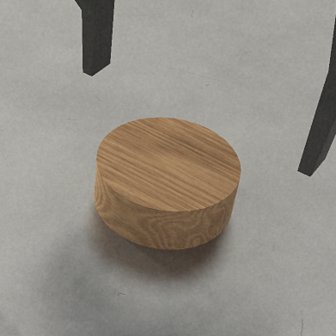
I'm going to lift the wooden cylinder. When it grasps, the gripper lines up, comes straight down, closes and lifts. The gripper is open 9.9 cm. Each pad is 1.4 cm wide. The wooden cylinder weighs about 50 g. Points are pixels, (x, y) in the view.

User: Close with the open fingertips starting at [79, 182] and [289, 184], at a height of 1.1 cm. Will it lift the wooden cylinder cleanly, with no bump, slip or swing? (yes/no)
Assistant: yes
